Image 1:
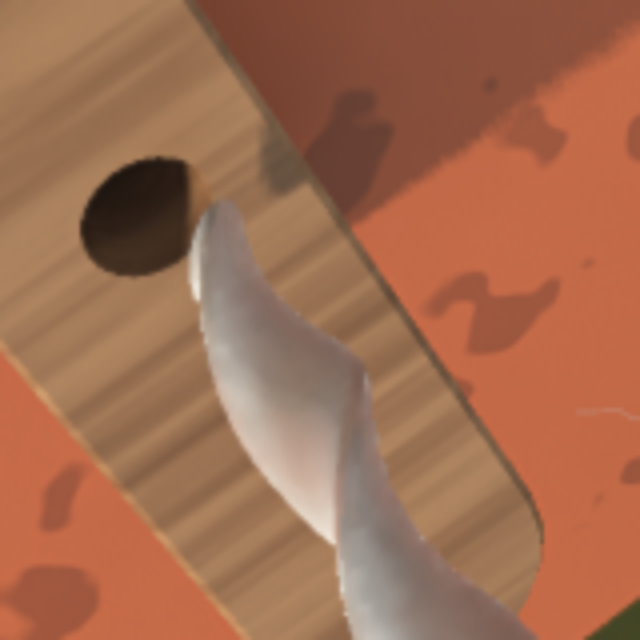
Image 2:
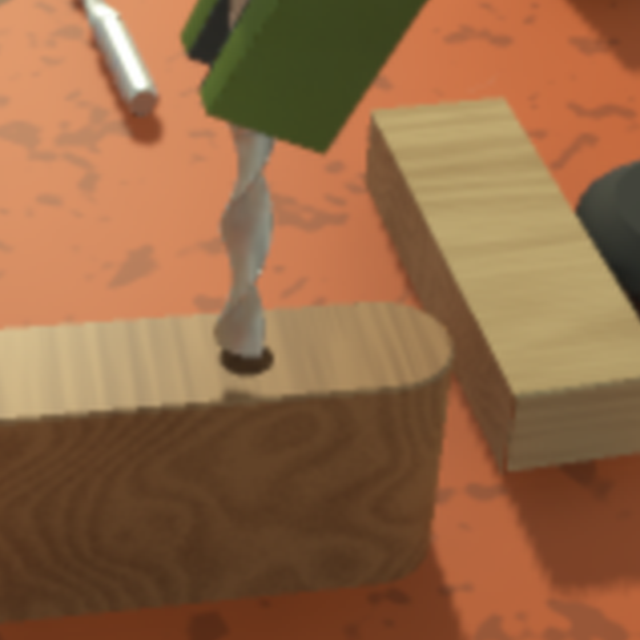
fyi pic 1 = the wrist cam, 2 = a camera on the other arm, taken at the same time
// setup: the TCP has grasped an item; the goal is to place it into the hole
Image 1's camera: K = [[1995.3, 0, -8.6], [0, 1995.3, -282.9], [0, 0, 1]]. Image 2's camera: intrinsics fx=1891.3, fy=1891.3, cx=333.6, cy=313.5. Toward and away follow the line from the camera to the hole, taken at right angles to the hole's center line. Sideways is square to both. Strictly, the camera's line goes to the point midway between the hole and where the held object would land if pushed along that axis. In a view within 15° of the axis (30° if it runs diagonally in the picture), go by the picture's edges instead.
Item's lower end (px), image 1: [217, 255]
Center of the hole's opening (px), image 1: [147, 217]
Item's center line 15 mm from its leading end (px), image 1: [322, 436]
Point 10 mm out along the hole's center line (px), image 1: [211, 327]
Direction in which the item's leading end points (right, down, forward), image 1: [-0.23, -0.34, 0.91]
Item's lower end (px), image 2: [238, 346]
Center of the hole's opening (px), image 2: [246, 358]
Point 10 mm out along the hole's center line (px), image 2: [248, 303]
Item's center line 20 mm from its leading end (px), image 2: [245, 230]
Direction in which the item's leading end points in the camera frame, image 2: [-0.08, 0.80, 0.60]
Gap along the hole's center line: 4.1 mm
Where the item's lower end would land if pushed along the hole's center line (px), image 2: [237, 368]
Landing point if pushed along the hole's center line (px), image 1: [191, 212]
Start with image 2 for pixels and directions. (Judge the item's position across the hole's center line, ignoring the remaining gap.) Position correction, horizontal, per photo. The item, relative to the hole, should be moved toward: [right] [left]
Right
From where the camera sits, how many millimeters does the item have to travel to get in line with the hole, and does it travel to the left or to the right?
1.2 mm, to the right
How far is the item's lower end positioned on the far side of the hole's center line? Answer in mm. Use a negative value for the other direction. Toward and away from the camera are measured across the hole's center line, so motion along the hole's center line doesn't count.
-2.4
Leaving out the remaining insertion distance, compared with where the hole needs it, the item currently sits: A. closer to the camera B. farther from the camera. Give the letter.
A
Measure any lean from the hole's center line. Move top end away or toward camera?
toward
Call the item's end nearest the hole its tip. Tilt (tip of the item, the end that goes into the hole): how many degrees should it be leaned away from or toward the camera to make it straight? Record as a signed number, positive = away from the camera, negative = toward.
1.6°
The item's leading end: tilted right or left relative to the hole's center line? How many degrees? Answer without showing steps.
1.4° left
